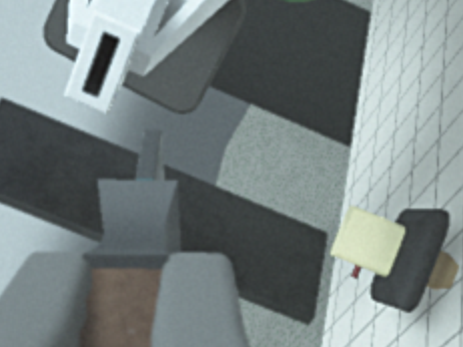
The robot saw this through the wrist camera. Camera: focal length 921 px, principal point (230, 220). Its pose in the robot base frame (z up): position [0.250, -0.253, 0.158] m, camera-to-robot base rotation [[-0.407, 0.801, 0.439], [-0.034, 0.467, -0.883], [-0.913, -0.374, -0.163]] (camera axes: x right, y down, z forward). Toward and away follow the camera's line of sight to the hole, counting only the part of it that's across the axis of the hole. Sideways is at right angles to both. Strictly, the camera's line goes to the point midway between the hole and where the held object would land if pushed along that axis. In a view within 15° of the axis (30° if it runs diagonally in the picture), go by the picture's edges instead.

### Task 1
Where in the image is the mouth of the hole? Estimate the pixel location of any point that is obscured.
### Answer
(100, 65)
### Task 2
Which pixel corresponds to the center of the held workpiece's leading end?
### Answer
(154, 158)
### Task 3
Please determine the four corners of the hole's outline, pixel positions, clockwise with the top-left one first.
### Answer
(103, 30), (121, 38), (98, 98), (80, 91)
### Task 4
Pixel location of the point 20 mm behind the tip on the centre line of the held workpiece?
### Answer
(142, 246)
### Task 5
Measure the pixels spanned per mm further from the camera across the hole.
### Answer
5.6
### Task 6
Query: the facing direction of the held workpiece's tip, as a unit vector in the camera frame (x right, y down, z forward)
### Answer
[0.02, -0.65, 0.76]
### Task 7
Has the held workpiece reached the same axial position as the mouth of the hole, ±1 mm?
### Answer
no
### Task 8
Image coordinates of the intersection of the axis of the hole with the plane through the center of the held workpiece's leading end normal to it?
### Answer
(87, 90)
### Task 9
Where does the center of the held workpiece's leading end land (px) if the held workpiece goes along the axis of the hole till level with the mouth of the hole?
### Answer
(164, 131)
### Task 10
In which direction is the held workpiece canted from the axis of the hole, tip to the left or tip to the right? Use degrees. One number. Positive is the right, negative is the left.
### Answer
-7
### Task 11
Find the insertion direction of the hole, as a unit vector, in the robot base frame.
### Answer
[-0.19, -0.98, -0.02]
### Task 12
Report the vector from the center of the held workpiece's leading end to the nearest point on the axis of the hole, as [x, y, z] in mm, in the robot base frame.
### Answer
[-6.5, 1.0, 13.1]
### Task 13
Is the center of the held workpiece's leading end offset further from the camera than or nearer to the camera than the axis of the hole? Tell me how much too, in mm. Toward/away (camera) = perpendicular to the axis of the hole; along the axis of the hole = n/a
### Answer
6.6 mm further
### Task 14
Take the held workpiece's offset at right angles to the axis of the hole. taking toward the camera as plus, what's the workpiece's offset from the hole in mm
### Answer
-6.6 mm
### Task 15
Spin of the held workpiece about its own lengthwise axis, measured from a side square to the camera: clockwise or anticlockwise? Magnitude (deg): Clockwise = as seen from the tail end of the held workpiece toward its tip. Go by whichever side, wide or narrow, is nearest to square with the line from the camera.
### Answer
10° anticlockwise
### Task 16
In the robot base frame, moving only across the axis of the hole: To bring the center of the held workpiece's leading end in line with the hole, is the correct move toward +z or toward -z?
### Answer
+z
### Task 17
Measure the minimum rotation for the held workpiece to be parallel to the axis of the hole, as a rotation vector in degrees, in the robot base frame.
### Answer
[7, -1, 0]
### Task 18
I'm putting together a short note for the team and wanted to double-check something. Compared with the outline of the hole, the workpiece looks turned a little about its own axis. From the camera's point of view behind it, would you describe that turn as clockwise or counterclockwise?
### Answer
Counterclockwise
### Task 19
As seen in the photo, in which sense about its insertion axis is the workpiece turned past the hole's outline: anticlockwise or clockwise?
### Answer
anticlockwise
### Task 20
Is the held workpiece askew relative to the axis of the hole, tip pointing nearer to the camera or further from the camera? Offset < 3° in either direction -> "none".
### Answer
none
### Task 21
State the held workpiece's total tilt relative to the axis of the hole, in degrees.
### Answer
7
